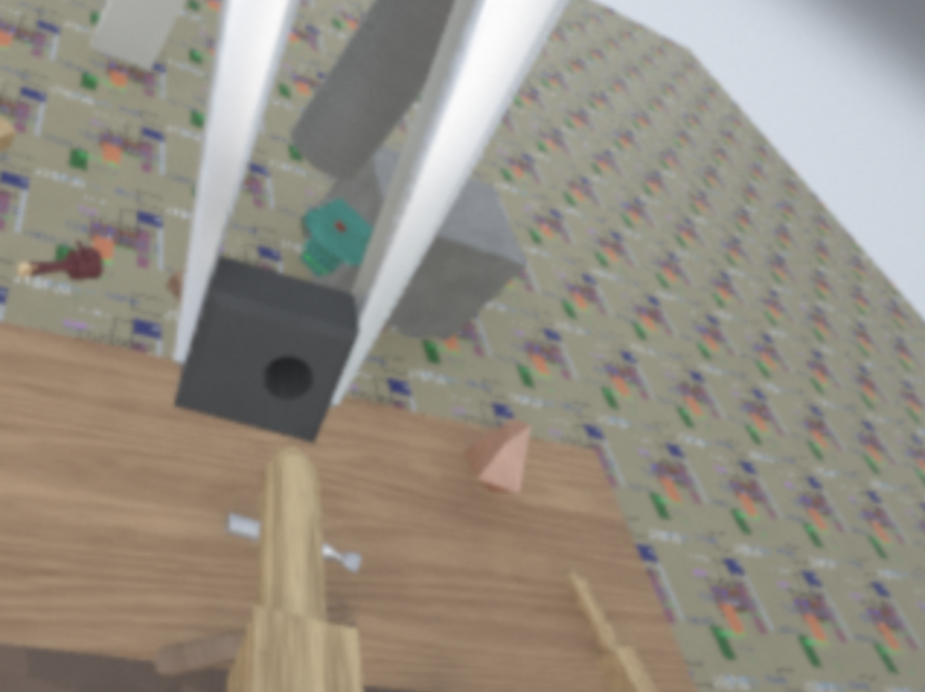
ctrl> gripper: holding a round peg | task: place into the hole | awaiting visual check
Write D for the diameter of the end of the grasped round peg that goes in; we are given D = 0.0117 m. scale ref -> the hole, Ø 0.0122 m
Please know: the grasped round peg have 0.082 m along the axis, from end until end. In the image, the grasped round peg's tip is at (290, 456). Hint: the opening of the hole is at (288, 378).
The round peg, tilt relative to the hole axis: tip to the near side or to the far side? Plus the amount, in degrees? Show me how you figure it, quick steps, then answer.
Tip at (290, 456)
50 mm back along its center line: (291, 674)
If it were straight, that would be at (292, 677)
The difference has a component of 3.2 px to the near side
At about 4.76 px/mm, that's 3.2 / 4.76 = 0.7 mm
Its rear end leans asin(0.7 / 50) = 1° that way, so its tip points to the far side
So: Far side, 1°
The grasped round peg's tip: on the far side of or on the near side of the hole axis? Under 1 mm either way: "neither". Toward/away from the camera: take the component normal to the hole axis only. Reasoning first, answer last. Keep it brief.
Tip at (290, 456), hole at (288, 378)
Gap along the axis ≈ 24.1 mm
Pushed straight in, it lands at (289, 388)
Its miss has a component of 10.6 px to the far side
Scale that way ≈ 3.55 px/mm
Offset = 10.6 / 3.55 = 3.0 mm
So: Far side
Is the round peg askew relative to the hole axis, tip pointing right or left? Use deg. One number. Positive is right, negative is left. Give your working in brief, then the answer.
Tip at (290, 456)
50 mm back along its center line: (291, 674)
If it were straight, that would be at (292, 677)
The difference has a component of 1.6 px left
At about 6.59 px/mm, that's 1.6 / 6.59 = 0.2 mm
Its rear end leans asin(0.2 / 50) = 0° that way
So: 0
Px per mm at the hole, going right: 4.2
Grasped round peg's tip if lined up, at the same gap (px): (288, 444)
